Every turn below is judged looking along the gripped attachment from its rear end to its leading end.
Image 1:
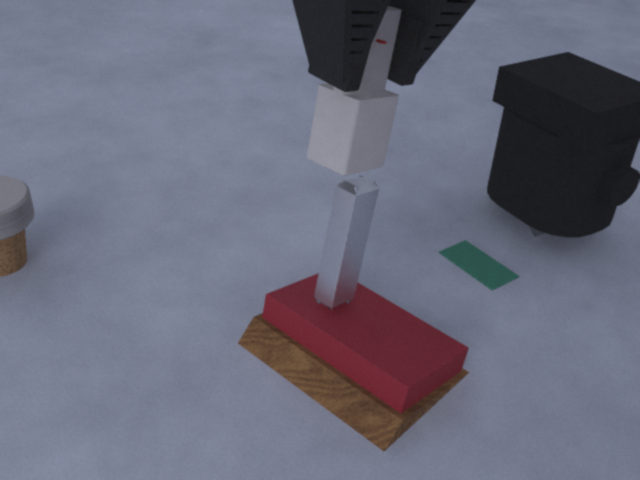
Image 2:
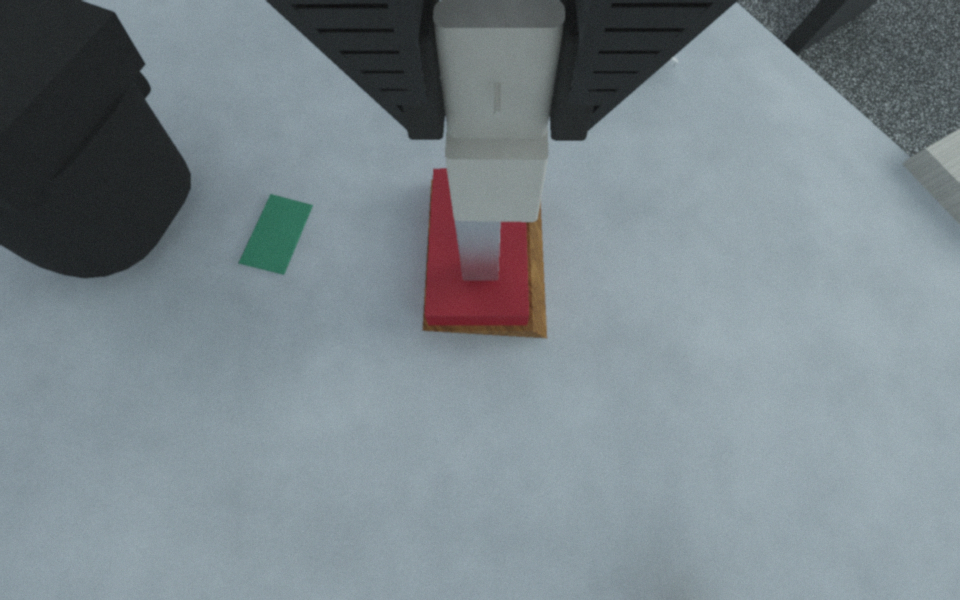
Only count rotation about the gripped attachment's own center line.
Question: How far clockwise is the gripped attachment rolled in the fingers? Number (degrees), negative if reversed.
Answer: 0
